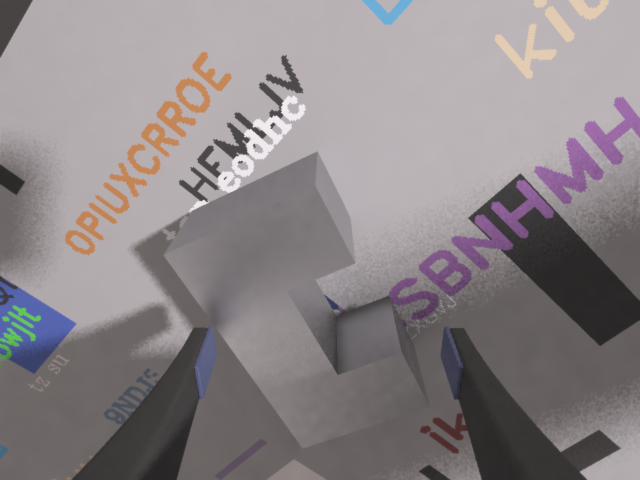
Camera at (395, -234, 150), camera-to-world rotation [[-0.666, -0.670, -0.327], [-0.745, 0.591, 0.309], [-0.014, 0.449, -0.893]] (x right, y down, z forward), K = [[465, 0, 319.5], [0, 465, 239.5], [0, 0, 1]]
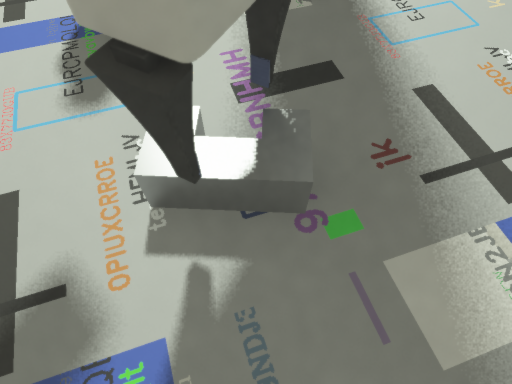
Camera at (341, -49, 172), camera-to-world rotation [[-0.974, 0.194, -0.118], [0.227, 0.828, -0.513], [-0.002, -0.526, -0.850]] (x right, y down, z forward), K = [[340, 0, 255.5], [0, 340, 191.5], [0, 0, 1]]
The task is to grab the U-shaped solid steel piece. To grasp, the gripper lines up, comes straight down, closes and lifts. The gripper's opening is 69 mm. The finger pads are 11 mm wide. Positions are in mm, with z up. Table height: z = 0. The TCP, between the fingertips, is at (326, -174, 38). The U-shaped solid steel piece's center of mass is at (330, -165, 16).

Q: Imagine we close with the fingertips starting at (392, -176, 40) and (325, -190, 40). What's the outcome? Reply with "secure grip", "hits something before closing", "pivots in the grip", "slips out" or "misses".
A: misses
